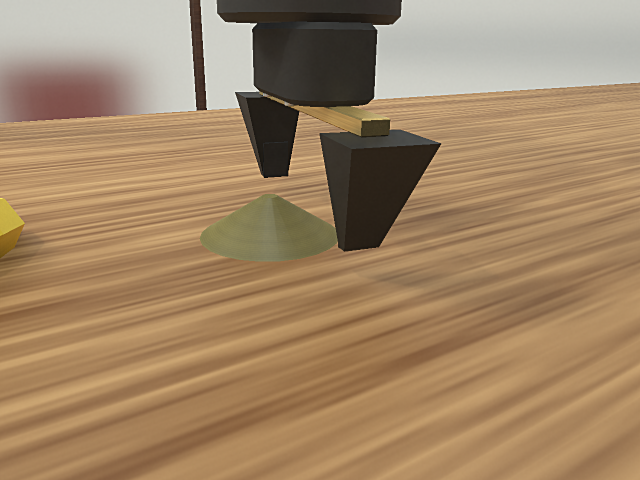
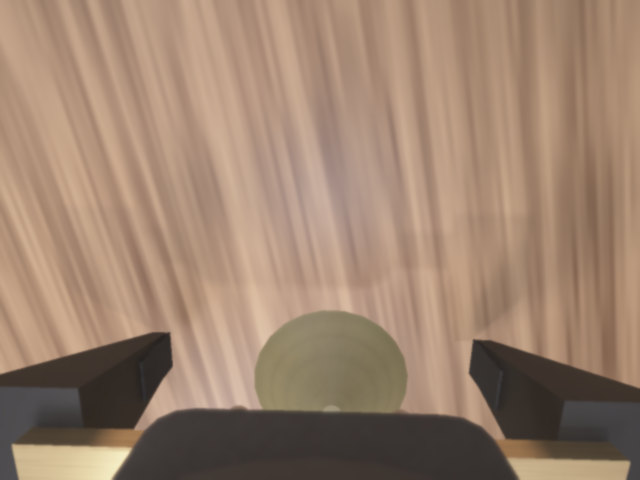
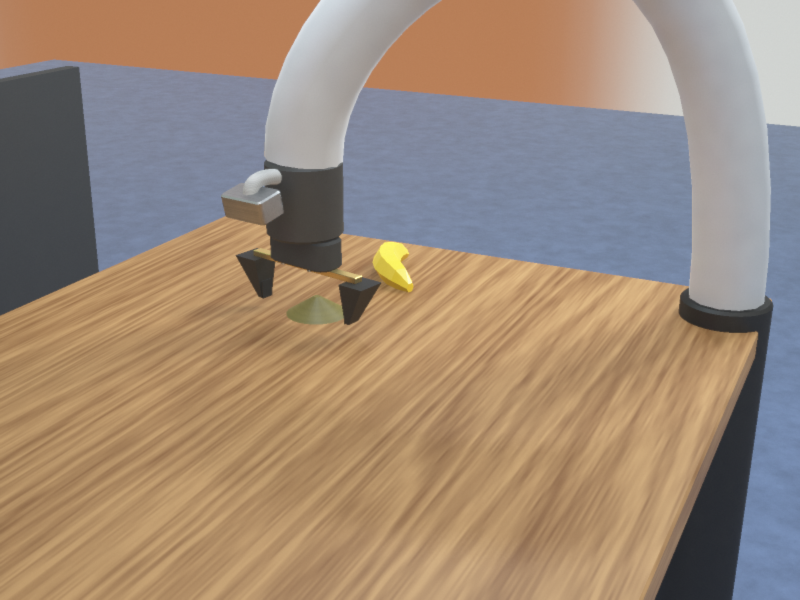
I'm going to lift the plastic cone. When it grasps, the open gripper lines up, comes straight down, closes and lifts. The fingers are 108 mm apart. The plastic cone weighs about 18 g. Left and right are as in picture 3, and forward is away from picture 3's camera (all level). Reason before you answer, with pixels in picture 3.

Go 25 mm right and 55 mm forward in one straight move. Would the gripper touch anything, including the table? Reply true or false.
Path of the gripper's tip: (307, 309) to (335, 290)
Height above the table: 11 mm to 11 mm
Nothing is in the way.
Answer: false
